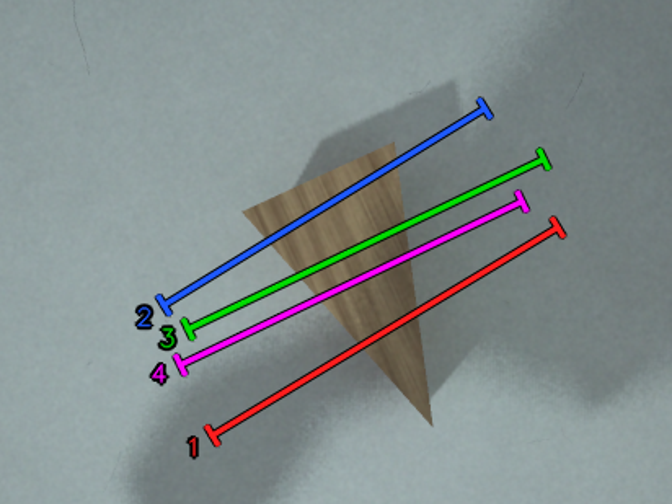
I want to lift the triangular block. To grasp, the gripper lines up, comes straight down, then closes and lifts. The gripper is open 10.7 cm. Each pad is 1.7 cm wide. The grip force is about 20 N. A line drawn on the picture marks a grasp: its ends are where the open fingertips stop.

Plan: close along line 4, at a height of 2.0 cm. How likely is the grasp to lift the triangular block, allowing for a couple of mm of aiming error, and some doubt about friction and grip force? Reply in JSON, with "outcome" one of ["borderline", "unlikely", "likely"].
{"outcome": "likely"}
